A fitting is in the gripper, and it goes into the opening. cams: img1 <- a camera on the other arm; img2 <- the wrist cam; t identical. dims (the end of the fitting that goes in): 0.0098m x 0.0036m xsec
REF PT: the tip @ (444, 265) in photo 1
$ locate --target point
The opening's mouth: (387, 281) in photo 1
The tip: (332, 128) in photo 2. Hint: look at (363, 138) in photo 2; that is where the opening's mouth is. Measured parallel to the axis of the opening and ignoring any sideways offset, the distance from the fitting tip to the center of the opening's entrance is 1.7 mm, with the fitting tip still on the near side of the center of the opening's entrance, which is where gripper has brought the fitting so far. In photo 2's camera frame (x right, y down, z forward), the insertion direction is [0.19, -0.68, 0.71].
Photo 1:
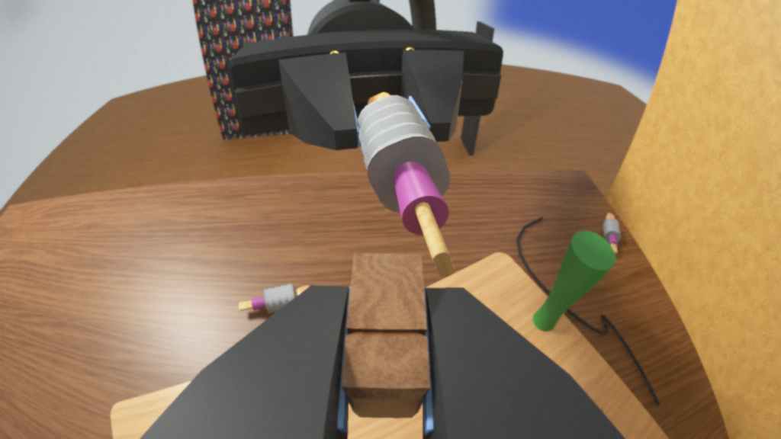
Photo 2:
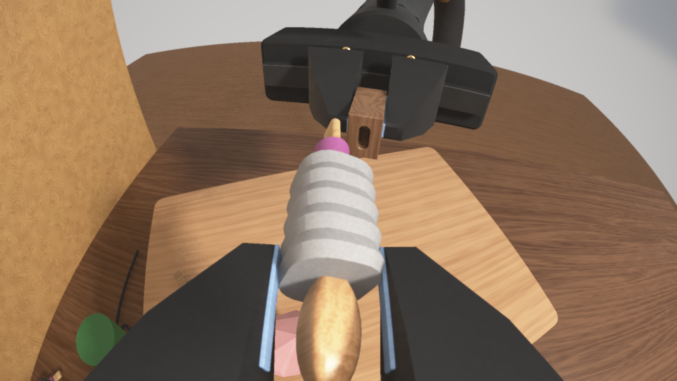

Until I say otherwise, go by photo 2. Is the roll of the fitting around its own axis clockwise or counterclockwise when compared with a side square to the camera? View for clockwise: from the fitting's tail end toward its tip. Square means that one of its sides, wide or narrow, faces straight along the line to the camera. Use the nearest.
clockwise
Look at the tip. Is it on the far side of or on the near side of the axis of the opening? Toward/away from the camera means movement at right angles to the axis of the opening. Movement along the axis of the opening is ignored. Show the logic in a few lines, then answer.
Photo 2: tip at (332, 128), opening at (363, 138)
Photo 1: tip at (444, 265), opening at (387, 281)
Let g be the gap along the axis, d the offset away from photo 2's camera, and s the offset to the right in photo 2
s ≈ -12.5 mm
In photo 2 it looks -1.1 mm out along the axis: 0.55 g + 0.83 d + 0.09 s = -1.1
In photo 1 it looks 3.4 mm out along the axis: 0.82 g - 0.56 d - 0.11 s = 3.4
Solving: g = 1.7 mm, d = -1.1 mm
Answer: near side
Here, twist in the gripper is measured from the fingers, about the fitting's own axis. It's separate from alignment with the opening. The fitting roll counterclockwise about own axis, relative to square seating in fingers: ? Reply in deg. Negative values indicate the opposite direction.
-22
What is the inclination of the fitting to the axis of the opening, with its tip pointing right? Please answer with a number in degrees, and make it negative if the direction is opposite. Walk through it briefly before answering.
Tip at (332, 128)
50 mm back along its center line: (329, 240)
If it were straight, that would be at (290, 235)
The difference has a component of 38.4 px right
At about 4.09 px/mm, that's 38.4 / 4.09 = 9.4 mm
Its tail end leans asin(9.4 / 50) = 11° that way, so its tip points left
Answer: -11
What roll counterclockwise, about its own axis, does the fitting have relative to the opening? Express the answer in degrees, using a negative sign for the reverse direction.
-22
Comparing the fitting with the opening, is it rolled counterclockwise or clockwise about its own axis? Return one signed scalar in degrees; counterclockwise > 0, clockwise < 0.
-22
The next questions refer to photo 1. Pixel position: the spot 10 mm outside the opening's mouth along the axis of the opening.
(387, 246)
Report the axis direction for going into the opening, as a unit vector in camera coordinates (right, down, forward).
[-0.01, 0.70, -0.72]
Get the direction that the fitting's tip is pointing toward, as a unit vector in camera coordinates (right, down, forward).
[0.18, 0.68, -0.71]
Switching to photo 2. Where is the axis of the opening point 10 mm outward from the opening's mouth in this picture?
(360, 153)
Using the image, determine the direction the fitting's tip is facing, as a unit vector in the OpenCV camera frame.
[0.00, -0.70, 0.71]
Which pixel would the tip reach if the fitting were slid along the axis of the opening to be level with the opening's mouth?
(332, 126)
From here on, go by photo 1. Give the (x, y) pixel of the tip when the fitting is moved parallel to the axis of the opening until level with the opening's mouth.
(445, 271)
